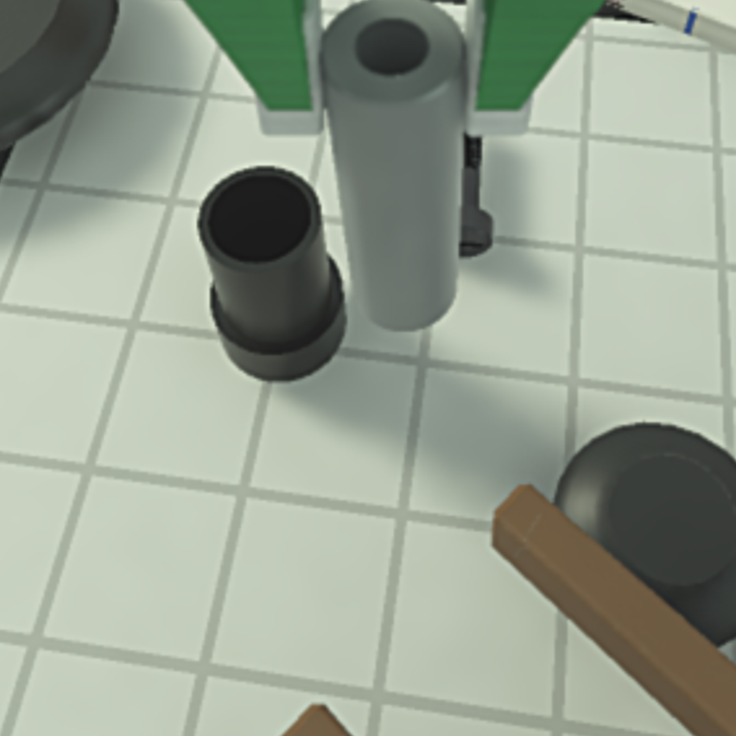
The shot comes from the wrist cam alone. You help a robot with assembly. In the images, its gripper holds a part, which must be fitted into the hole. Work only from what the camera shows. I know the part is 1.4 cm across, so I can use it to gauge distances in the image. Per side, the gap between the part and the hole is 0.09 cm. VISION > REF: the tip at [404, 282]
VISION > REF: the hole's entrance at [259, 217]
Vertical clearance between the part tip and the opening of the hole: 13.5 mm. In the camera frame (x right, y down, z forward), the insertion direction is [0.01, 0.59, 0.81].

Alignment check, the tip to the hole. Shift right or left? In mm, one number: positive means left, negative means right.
19
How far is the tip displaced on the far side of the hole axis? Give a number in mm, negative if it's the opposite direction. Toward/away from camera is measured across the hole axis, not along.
-21
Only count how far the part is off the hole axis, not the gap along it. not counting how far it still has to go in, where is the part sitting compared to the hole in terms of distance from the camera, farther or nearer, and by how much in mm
nearer, 21 mm
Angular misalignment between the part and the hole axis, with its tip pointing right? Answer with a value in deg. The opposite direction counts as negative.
1.2
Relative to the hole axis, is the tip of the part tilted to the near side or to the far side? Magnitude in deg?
far side, 0.3 deg
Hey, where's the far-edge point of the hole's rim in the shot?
[255, 174]
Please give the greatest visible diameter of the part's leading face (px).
106 px
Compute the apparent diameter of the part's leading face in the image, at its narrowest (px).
95 px
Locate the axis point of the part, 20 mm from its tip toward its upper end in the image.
[400, 204]
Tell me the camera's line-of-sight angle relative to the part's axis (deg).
26.9 deg
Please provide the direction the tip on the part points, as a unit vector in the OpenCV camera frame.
[0.03, 0.58, 0.81]
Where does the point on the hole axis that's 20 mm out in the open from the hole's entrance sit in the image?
[242, 142]
